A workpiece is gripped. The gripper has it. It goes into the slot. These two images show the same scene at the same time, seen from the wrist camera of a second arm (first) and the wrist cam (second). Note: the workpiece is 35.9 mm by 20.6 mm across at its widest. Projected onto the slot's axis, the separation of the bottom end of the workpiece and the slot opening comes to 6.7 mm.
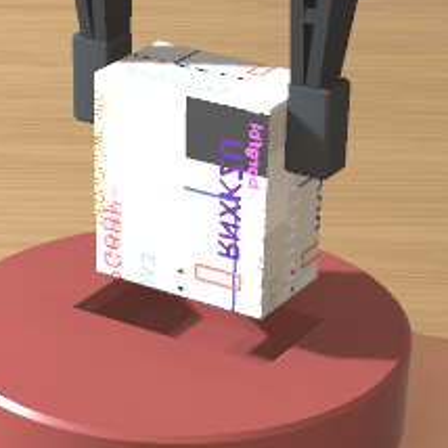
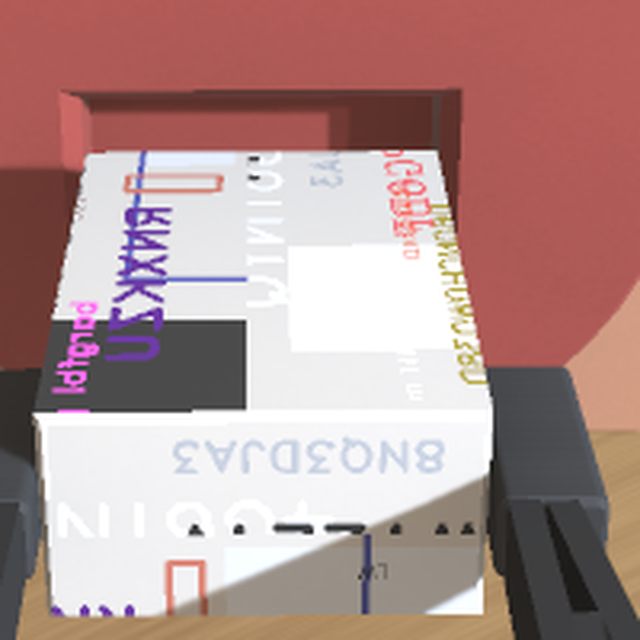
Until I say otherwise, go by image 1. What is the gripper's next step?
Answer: It's lined up and straight, so guide it straight in.
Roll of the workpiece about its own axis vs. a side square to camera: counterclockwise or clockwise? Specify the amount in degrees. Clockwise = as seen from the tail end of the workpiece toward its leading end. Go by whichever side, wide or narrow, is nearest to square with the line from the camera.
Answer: Clockwise, 31°
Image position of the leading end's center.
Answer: [206, 276]
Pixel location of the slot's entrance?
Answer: [206, 308]
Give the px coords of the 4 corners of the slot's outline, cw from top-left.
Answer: [86, 305], [155, 261], [327, 310], [264, 359]
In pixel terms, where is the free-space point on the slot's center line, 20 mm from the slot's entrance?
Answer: [209, 210]
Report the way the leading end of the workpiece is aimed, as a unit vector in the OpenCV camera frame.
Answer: [-0.01, 0.84, 0.54]
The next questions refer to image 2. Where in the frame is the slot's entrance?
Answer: [261, 202]
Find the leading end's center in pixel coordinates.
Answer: [262, 234]
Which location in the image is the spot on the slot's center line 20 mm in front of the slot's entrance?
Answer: [262, 318]
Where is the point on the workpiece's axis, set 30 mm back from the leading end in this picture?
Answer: [263, 437]
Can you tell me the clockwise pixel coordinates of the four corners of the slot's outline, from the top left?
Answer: [78, 107], [443, 105], [436, 292], [88, 294]
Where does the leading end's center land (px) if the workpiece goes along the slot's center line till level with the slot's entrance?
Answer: [261, 198]
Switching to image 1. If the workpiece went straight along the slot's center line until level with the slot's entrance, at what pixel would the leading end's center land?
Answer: [205, 309]
